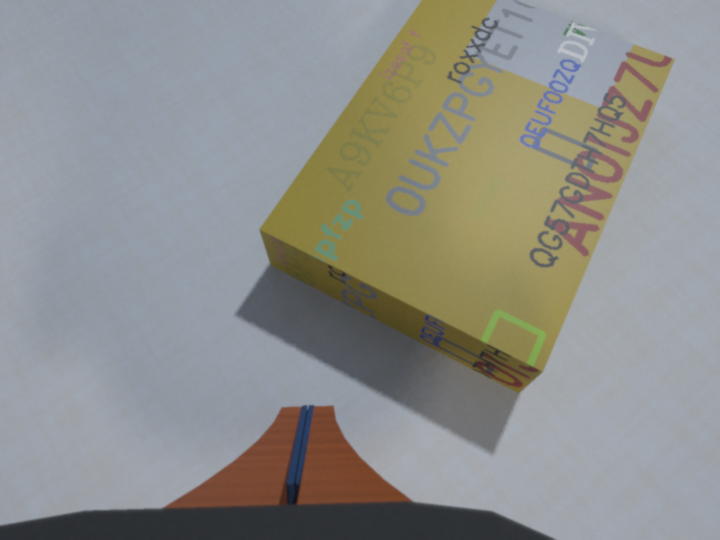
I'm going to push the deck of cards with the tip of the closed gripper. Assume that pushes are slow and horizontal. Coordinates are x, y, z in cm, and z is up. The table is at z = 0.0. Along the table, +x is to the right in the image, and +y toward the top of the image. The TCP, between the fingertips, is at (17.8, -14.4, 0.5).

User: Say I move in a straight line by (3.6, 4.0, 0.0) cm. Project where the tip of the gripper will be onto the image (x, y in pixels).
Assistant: (462, 270)

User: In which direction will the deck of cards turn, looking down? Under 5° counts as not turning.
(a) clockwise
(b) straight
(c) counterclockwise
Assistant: c
